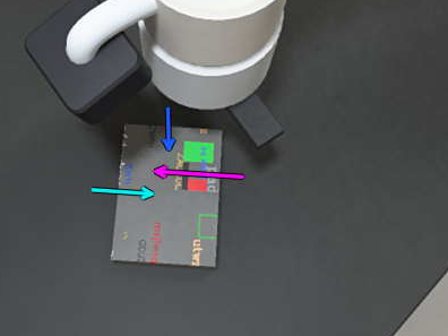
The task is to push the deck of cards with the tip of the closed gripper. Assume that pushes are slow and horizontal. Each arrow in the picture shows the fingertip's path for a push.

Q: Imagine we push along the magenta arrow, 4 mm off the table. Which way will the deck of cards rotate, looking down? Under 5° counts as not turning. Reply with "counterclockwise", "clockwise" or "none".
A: counterclockwise
